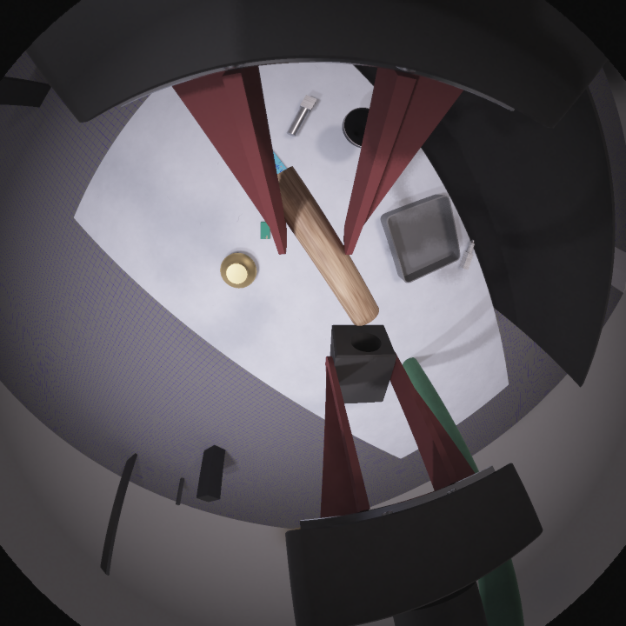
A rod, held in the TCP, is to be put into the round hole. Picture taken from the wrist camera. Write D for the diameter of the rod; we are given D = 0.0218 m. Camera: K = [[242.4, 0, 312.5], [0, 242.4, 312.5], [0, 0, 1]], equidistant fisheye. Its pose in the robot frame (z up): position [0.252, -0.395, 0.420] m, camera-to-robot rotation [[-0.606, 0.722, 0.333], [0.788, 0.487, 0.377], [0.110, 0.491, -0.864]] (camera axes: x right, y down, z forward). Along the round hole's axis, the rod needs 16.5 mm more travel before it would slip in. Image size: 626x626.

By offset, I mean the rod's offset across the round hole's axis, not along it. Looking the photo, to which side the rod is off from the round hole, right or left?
Left

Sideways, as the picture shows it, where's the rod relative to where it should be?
Too far left

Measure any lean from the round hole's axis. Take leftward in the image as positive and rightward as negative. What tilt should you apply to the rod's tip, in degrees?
30.6°

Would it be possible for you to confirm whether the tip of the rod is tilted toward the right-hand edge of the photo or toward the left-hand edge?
It is tilted toward the right-hand edge.

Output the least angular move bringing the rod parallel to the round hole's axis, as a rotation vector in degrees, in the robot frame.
[-2, 1, -32]

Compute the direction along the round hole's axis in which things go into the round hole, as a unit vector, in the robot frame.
[0.79, 0.61, -0.03]

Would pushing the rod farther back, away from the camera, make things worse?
Yes

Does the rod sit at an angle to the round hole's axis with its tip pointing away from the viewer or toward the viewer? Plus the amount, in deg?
10.4° away

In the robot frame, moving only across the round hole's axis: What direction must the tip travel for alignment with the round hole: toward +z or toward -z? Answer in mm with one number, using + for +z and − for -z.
+10.6
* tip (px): (365, 314)
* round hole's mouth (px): (365, 341)
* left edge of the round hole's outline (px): (350, 339)
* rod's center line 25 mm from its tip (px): (349, 288)
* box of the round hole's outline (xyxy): [350, 332, 381, 351]
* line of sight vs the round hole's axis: 52.7°
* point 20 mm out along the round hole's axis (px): (369, 318)
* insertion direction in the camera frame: [0.00, 0.85, 0.52]
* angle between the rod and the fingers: 54.1°
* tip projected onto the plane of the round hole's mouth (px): (362, 333)
